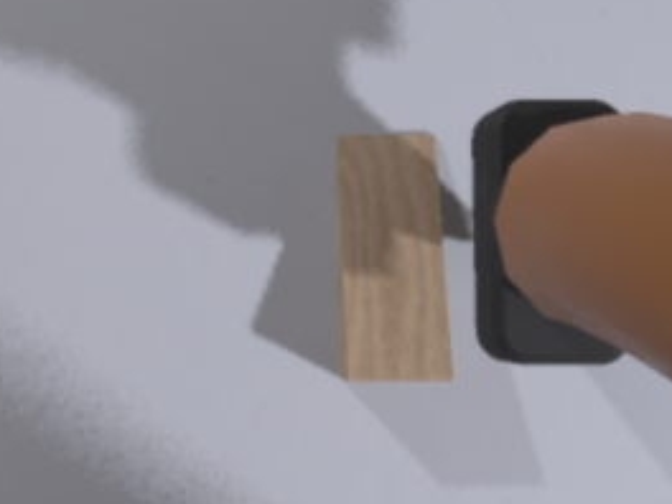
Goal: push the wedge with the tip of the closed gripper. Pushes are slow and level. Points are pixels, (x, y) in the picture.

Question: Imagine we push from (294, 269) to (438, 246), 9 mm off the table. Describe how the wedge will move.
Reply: It slides, and turns clockwise by about 35° (seen from above).
